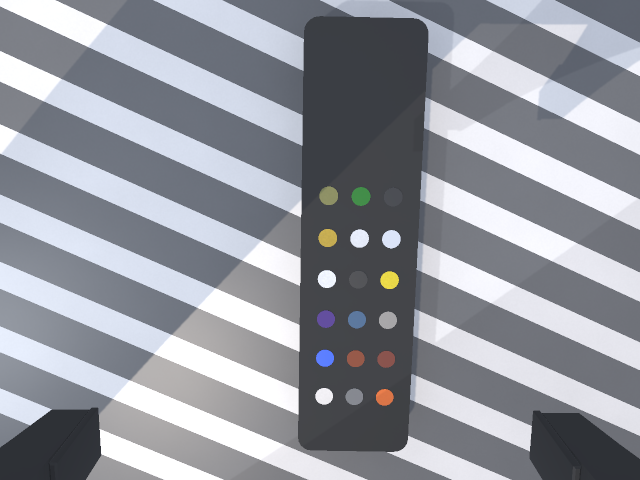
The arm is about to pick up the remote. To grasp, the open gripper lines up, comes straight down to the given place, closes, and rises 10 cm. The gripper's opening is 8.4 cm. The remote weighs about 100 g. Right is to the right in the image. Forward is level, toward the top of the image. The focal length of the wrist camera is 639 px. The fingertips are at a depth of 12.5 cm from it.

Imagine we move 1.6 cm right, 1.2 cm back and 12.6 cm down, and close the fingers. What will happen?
It's held firmly, and lifts cleanly.

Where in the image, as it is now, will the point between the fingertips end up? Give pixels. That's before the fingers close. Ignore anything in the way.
[359, 303]

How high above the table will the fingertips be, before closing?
1.4 cm

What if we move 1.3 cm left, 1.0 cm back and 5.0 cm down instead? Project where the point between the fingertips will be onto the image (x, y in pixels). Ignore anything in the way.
[268, 376]

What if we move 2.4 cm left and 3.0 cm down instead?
[217, 371]

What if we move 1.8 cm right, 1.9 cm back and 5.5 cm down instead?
[378, 399]

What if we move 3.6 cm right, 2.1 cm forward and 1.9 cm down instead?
[483, 299]

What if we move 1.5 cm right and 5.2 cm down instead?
[371, 339]

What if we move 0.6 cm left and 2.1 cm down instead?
[290, 387]

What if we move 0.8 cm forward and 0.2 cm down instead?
[315, 389]

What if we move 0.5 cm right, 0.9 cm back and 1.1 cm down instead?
[337, 444]
